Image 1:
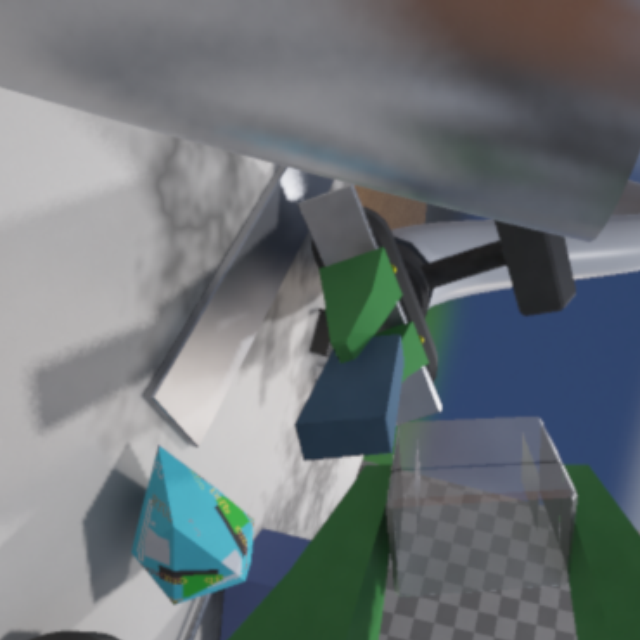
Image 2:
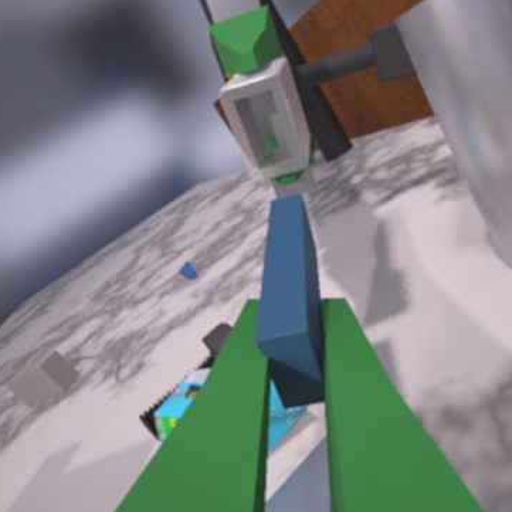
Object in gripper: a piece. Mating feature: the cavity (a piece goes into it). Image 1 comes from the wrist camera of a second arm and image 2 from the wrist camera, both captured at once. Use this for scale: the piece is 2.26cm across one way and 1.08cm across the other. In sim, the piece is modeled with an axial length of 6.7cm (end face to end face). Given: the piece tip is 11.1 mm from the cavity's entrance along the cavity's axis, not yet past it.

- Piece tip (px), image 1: (344, 439)
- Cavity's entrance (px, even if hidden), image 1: (470, 459)
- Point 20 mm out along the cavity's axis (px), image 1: (465, 425)
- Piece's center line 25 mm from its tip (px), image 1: (357, 398)
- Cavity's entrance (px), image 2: (264, 131)
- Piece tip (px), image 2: (294, 225)
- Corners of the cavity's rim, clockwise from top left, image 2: (233, 101), (270, 89), (293, 160), (259, 169)
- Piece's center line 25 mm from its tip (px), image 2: (294, 264)
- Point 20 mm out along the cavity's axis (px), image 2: (256, 152)
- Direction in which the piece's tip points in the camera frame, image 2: [-0.02, -0.52, 0.85]
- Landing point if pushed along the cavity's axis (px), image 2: (296, 210)
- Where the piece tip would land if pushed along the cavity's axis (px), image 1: (336, 460)
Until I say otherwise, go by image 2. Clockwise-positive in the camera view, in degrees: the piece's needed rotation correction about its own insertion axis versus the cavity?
-3.1°
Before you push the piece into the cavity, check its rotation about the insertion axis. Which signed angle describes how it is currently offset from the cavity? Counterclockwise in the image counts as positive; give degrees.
-3.1°
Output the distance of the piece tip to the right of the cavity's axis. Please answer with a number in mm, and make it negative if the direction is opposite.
16.9
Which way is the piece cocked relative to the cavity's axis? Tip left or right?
Left
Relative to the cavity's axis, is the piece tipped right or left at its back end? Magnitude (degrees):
3.1° right
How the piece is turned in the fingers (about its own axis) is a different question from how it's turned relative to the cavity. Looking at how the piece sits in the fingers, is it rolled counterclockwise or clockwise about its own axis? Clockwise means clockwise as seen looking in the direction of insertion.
Counterclockwise
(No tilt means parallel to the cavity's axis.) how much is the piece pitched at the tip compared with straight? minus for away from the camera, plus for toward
-1.9°
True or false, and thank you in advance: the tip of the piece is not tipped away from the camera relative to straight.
False
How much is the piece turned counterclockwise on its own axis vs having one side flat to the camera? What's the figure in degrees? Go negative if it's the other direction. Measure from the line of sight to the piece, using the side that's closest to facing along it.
14.2
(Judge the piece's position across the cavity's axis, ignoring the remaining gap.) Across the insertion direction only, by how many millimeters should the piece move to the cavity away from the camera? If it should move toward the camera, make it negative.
-26.2 mm
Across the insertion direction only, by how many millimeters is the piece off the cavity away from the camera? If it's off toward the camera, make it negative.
+26.2 mm
